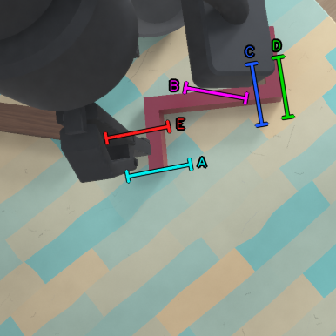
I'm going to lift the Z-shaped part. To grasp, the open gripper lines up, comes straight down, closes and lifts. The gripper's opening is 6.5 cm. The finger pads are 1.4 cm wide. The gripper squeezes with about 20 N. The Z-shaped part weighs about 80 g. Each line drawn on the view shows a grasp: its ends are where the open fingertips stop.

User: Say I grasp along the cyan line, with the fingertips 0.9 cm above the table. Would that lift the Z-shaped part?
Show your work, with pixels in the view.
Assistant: Open fingertips: [127, 176] and [190, 164]
Way in: clear.
The fingers overlap it by 1.5 cm from their tips.
Width at the pads: 1.4 cm
Once gripped, the pads press on it head-on.
Weight: about 80 g
Center of mass: [213, 99], 9.0 cm horizontally from the middle of where it's gripped
The pads can hold that.
Answer: Yes
